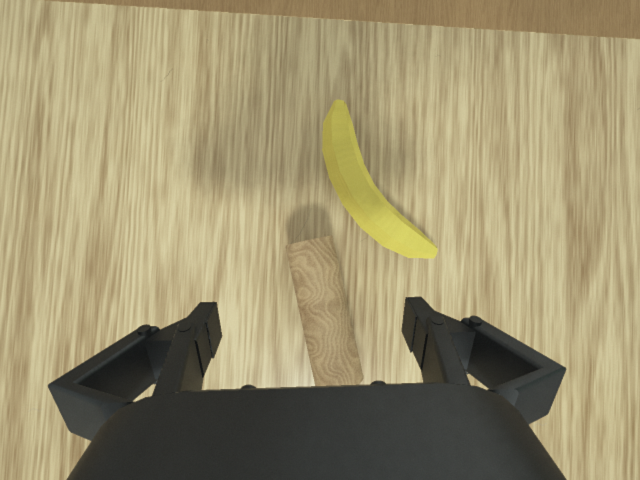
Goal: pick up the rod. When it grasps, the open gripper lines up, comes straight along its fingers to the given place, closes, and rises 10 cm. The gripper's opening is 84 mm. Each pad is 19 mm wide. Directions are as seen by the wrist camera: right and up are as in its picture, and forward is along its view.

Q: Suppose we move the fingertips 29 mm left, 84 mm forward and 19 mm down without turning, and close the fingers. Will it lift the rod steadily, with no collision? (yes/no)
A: no

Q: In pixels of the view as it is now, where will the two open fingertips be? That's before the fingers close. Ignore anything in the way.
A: (216, 315) and (332, 312)

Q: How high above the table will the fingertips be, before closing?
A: 22 mm

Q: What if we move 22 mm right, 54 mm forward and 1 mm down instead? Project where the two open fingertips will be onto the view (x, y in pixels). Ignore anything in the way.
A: (282, 298) and (414, 295)

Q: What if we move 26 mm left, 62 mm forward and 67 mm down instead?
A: (211, 396) and (339, 392)

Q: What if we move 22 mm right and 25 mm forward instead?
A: (275, 307) and (430, 303)

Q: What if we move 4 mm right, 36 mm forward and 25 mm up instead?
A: (247, 259) and (393, 256)

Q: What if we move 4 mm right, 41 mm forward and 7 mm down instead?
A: (248, 312) and (390, 309)

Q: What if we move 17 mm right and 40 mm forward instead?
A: (270, 301) and (413, 298)

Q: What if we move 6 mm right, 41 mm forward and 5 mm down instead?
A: (252, 309) and (394, 306)

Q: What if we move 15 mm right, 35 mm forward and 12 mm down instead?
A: (266, 325) and (412, 321)
